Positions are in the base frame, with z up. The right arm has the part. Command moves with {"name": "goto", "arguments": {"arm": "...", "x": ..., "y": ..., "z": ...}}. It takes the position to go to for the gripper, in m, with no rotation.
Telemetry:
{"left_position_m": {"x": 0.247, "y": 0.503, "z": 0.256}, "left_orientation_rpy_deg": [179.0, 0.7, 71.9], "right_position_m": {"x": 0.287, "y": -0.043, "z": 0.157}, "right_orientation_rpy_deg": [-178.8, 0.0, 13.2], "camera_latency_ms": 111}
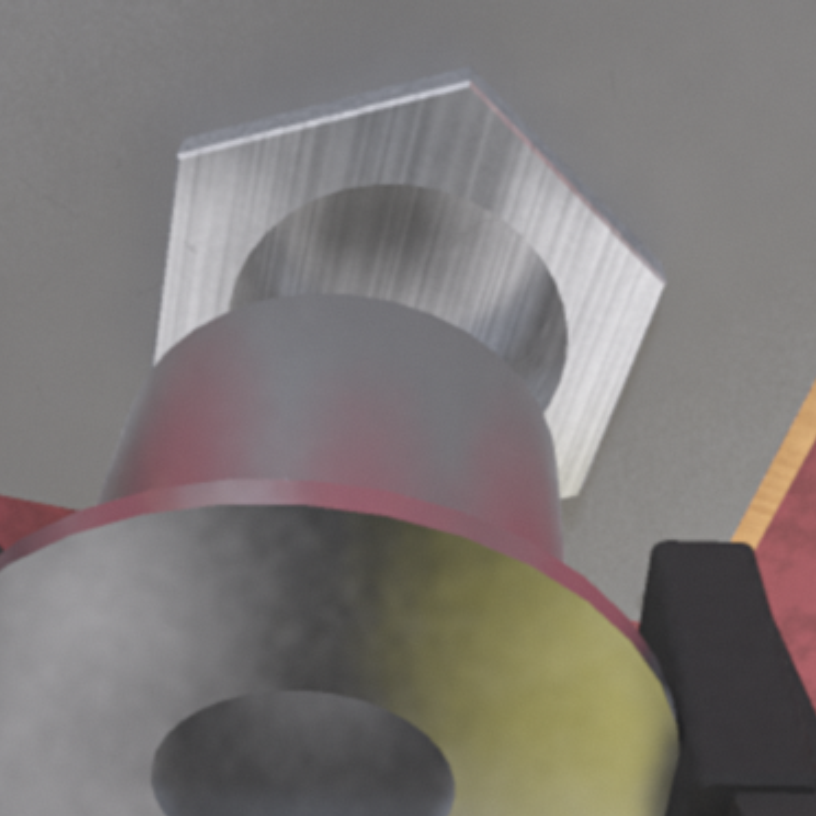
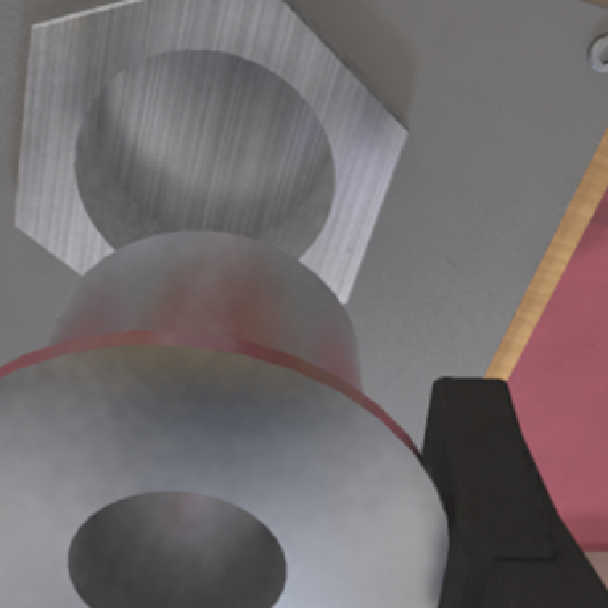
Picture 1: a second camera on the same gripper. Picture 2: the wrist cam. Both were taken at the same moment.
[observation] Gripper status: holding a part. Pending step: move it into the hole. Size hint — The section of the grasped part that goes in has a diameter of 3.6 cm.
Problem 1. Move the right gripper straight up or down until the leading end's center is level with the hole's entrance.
{"name": "goto", "arguments": {"arm": "right", "x": 0.287, "y": -0.043, "z": 0.122}}
